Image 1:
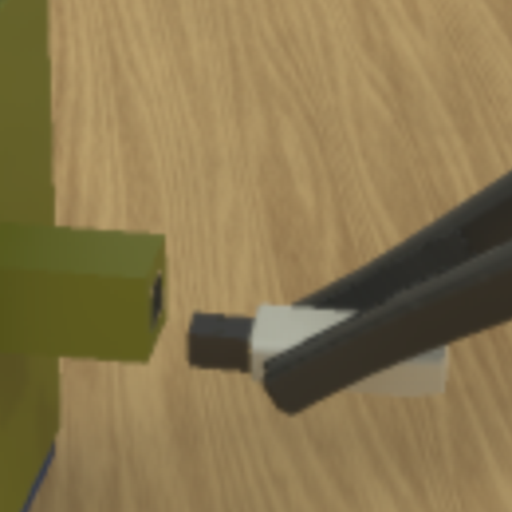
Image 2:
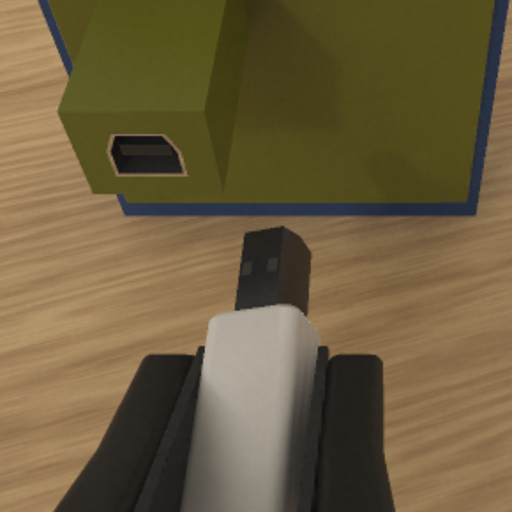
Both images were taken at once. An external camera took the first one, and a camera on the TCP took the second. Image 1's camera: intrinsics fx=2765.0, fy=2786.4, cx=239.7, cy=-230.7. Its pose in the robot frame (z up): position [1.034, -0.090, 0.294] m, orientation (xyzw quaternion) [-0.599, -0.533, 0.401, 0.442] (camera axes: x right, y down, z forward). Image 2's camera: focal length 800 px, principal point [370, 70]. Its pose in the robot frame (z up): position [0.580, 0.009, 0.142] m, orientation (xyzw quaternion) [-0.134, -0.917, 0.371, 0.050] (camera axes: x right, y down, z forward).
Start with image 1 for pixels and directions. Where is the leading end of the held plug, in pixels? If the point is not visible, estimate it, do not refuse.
[191, 336]
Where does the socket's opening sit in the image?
[156, 298]
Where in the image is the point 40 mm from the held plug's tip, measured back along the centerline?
[406, 357]
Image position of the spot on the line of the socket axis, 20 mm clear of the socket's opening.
[267, 307]
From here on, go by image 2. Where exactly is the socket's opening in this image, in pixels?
[145, 155]
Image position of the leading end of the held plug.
[274, 242]
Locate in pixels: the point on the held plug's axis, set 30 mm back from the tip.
[250, 480]
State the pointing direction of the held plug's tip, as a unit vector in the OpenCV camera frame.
[0.01, -0.73, 0.69]
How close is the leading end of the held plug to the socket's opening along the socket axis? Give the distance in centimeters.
0.30 cm
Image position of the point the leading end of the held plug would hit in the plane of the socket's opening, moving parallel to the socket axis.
[276, 223]
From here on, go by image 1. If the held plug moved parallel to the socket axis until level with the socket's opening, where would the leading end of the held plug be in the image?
[175, 335]
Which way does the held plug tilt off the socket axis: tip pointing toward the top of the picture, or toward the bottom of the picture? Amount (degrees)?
up, 0.7°
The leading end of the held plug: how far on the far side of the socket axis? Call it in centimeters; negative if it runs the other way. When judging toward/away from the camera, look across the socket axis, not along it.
2.04
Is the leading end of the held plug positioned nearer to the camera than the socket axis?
no
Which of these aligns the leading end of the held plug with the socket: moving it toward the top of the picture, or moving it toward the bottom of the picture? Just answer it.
up
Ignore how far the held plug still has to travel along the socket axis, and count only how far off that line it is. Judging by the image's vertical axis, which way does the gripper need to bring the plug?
Up
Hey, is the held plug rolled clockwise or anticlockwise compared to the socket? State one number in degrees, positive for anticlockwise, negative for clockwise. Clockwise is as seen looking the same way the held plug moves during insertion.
16.9
